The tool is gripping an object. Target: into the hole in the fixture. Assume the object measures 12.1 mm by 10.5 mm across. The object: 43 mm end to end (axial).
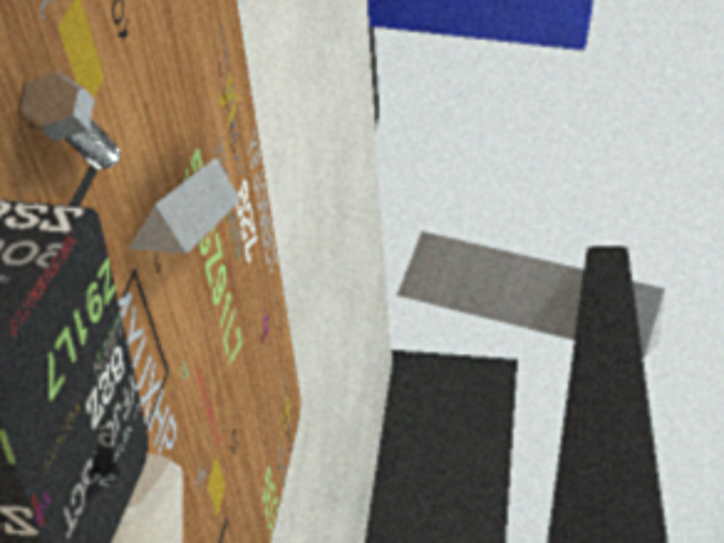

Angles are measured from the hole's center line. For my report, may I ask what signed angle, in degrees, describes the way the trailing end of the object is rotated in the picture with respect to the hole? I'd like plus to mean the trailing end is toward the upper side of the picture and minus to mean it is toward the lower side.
-10°

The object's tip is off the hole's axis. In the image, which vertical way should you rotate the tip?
Down

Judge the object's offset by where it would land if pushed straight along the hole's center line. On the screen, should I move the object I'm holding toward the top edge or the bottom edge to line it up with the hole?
bottom

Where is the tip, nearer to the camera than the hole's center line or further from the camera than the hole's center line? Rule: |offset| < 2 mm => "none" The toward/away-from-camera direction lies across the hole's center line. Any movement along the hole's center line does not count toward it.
further

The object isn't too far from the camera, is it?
Yes, it is.

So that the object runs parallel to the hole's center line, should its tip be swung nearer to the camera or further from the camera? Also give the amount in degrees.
nearer, 18°

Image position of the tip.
[415, 270]

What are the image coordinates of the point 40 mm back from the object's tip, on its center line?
[640, 326]

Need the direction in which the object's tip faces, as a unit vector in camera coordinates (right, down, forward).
[-0.95, -0.23, 0.21]

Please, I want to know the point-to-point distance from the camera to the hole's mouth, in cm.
16.9 cm

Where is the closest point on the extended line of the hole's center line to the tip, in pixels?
[390, 483]

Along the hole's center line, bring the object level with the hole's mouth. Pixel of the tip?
[150, 248]
